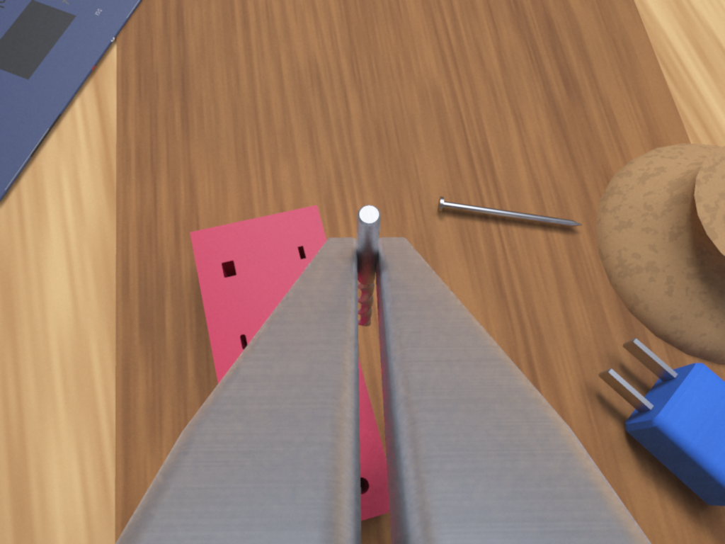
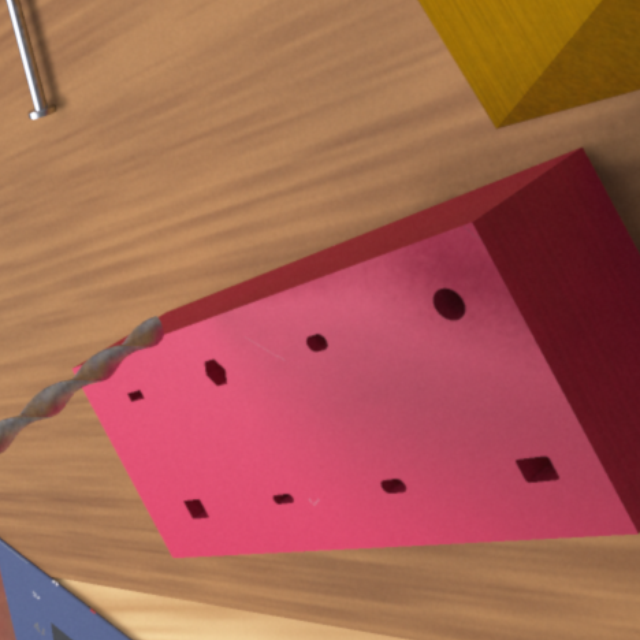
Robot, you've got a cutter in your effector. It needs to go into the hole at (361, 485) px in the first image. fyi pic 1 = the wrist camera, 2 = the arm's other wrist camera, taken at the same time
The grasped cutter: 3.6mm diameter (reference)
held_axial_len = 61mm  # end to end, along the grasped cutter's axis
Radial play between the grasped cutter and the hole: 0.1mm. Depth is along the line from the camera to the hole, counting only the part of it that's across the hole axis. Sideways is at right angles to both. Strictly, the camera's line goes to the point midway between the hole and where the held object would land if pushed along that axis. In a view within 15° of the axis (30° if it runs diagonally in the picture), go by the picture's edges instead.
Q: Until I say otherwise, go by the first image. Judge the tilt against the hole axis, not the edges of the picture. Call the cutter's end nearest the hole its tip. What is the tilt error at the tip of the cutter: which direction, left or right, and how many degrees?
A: Right, 3°

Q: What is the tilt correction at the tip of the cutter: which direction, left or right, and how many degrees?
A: Left, 3°

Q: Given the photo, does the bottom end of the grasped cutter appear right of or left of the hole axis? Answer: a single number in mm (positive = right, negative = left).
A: 0

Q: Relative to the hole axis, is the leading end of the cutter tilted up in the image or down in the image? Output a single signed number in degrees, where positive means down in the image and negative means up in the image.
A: 1

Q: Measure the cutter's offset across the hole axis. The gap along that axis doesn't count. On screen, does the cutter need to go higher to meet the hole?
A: No

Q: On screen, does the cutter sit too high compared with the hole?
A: Yes
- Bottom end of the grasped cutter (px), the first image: (363, 323)
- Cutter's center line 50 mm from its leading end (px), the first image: (367, 242)
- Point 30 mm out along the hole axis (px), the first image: (370, 487)
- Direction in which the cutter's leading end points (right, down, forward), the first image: [-0.01, 0.36, 0.93]
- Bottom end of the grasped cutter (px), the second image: (158, 327)
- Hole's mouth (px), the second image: (449, 304)
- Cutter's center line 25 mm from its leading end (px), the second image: (19, 422)
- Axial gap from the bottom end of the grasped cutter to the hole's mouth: 9 mm
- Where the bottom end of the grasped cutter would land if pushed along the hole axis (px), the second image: (202, 300)
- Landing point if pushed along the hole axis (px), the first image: (361, 331)

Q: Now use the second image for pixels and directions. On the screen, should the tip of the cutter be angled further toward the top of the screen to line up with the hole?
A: No
